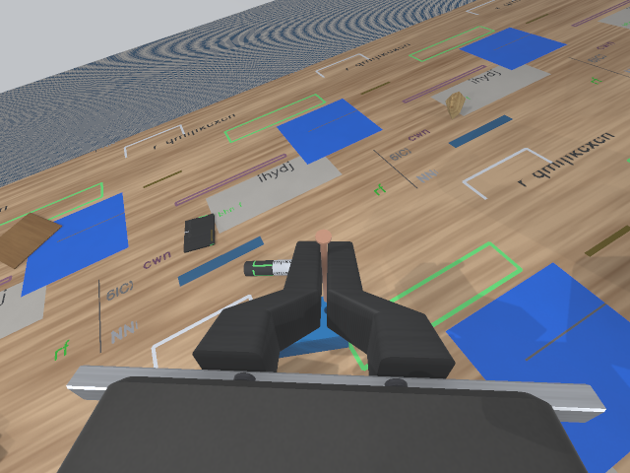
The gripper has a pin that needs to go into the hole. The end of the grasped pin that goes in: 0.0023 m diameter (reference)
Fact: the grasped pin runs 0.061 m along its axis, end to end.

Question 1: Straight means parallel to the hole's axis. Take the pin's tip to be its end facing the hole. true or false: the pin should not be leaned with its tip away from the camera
true

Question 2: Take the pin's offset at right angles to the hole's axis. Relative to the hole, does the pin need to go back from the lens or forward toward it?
Forward toward the lens, 1 mm.

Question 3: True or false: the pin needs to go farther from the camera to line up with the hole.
False

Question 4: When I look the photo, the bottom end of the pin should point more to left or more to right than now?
right

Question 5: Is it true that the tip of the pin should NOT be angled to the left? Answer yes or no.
yes

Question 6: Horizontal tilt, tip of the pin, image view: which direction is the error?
Left
